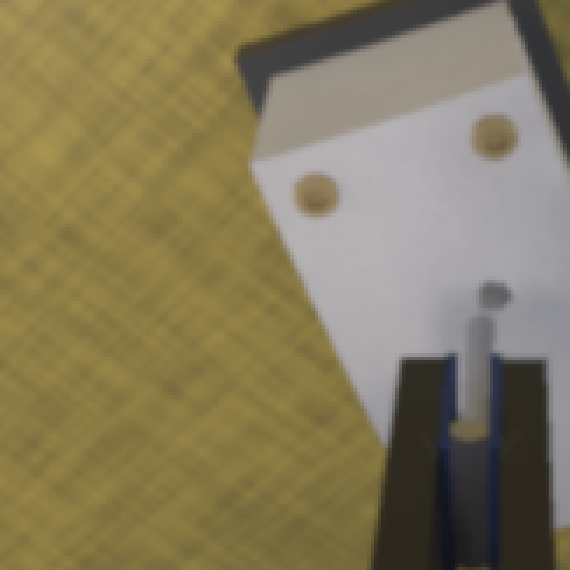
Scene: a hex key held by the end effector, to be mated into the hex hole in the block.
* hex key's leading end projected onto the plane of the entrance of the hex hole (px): (479, 315)
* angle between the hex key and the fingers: 0°
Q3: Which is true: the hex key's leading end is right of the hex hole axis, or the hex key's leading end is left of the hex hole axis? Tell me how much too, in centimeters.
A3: left, 0.2 cm
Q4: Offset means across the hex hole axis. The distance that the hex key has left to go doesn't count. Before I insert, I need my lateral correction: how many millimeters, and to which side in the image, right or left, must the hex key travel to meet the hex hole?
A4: 2 mm, right
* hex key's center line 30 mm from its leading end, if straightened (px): (502, 486)
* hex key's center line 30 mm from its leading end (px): (473, 491)
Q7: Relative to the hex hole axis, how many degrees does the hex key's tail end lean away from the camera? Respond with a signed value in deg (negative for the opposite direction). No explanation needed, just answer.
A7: 1
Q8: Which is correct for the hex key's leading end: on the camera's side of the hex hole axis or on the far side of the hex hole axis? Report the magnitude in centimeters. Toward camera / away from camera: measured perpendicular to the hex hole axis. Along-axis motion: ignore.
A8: far side, 0.2 cm
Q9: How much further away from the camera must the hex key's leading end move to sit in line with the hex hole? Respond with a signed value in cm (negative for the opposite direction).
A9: -0.2
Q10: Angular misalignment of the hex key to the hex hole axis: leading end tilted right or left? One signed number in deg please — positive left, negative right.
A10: -5
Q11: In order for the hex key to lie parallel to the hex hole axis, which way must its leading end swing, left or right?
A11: left
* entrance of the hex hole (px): (494, 297)
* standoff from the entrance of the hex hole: 0.2 cm
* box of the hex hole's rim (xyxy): [476, 283, 512, 311]
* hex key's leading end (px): (481, 325)
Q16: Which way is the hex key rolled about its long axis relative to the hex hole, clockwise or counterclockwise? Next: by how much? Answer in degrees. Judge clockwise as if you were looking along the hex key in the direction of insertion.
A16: Hard to tell from this view: somewhere between 35° clockwise and 1° clockwise. I'd look again from closer, or from another side.
